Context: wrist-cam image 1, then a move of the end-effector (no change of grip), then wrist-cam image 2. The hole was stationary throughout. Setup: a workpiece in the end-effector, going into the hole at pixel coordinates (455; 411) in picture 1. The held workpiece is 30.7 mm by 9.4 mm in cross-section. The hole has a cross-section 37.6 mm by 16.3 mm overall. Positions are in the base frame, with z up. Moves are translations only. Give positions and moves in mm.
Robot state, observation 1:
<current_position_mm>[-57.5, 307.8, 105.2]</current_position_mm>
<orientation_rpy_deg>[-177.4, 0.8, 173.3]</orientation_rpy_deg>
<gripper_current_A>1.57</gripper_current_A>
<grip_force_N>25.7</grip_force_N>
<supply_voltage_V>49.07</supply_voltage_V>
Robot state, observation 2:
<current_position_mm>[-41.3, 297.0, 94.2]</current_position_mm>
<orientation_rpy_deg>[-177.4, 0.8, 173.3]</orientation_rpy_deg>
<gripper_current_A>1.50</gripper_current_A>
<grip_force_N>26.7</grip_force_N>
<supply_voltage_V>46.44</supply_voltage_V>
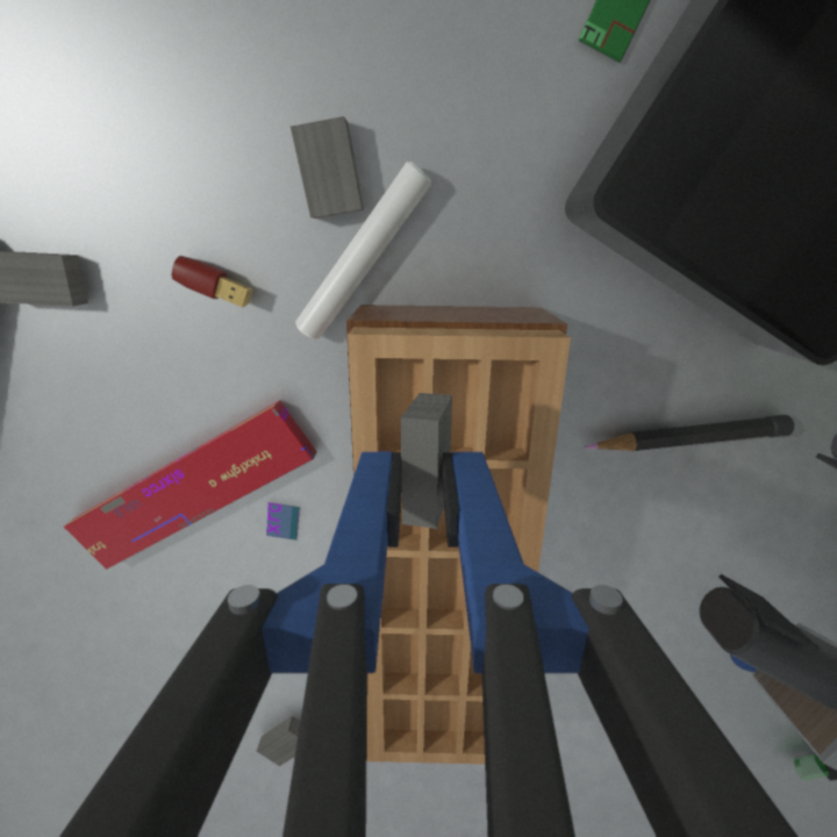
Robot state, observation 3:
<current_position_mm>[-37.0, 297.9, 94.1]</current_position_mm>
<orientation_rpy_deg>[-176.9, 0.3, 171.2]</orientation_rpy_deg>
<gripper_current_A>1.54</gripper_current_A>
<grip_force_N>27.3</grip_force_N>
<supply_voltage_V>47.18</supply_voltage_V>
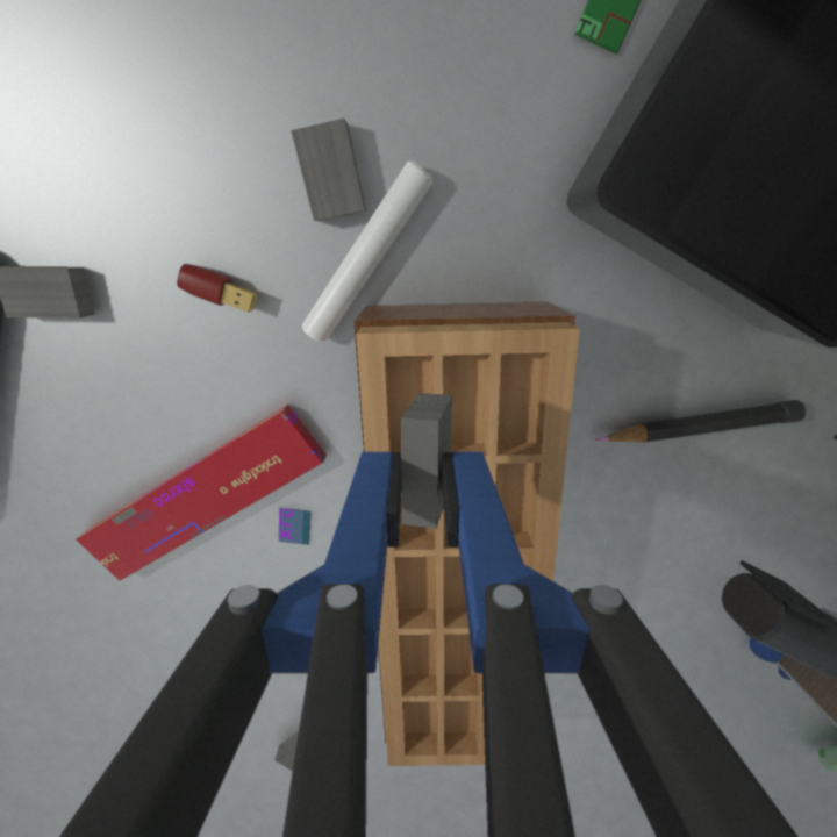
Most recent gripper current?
1.54 A
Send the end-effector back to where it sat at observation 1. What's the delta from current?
[-20.5, 9.9, 11.1]
